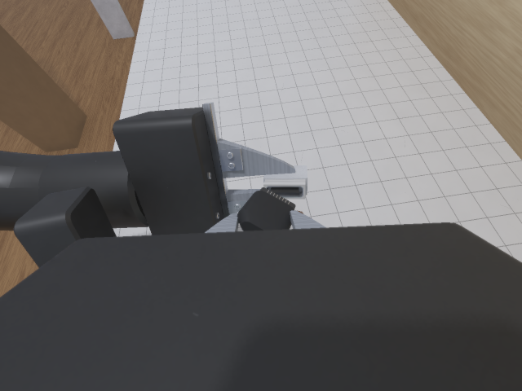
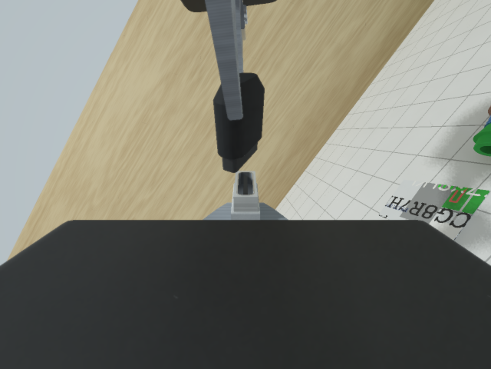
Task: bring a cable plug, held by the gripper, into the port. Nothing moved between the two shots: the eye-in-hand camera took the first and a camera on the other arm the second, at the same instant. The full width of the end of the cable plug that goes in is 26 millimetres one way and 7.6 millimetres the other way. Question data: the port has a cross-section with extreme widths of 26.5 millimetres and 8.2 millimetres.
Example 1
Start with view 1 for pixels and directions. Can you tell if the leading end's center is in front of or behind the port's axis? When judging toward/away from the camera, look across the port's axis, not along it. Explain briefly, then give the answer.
View 1: leading end at x=277, y=199, port at x=284, y=191
View 2: leading end at x=241, y=158, port at x=245, y=182
Let g be the gap along the axis, d the offset away from view 1's camera, and s the offset to the right in view 1
s ≈ -4.0 mm
In view 1 it looks 5.9 mm out along the axis: 0.46 g + 0.89 d + 0.02 s = 5.9
In view 2 it looks 12.1 mm out along the axis: 0.88 g - 0.09 d + 0.46 s = 12.1
Solving: g = 15.7 mm, d = -1.4 mm
So: in front
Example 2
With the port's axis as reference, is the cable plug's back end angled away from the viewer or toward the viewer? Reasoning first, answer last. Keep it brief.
Leading end at x=277, y=199
30 mm back along its center line: x=262, y=225
If it were straight, that would be at x=271, y=225
The difference has a component of 1.9 px away from the viewer
At about 1.43 px/mm, that's 1.9 / 1.43 = 1.3 mm
Its back end leans asin(1.3 / 30) = 2° that way, so its leading end points toward the viewer
So: away
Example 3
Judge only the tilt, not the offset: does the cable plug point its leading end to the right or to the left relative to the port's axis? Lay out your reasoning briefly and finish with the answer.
Leading end at x=277, y=199
30 mm back along its center line: x=262, y=225
If it were straight, that would be at x=271, y=225
The difference has a component of 9.7 px to the left
At about 1.78 px/mm, that's 9.7 / 1.78 = 5.4 mm
Its back end leans asin(5.4 / 30) = 10° that way, so its leading end points to the right
So: right
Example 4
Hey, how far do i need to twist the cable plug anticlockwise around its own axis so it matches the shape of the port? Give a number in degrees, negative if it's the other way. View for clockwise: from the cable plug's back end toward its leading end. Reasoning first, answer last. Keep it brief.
Across its leading end, its midline runs from x=260, y=190 to x=294, y=208
Matched to the port, that would run from x=259, y=197 to x=296, y=201
So it's rolled about 27° clockwise
So: 27
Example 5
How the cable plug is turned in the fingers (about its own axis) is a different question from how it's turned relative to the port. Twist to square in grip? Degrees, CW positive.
-24°
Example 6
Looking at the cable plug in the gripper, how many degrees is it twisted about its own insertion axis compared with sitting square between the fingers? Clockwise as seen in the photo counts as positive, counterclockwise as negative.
24°
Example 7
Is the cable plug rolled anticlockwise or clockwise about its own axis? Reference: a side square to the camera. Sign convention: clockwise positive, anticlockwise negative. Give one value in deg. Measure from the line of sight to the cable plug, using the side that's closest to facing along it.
-2
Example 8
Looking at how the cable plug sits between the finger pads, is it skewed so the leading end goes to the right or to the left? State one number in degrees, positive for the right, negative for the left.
21
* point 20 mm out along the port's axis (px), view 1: x=282, y=205
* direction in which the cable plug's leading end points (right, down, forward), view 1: [0.34, -0.47, 0.81]
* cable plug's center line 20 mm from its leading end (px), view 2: x=240, y=120
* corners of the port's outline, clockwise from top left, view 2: x=238, y=172, x=252, y=172, x=253, y=194, x=237, y=194
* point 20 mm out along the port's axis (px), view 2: x=245, y=148
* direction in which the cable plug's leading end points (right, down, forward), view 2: [-0.01, 0.78, 0.63]
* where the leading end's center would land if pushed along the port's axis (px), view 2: x=241, y=185
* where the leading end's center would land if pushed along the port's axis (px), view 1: x=279, y=189
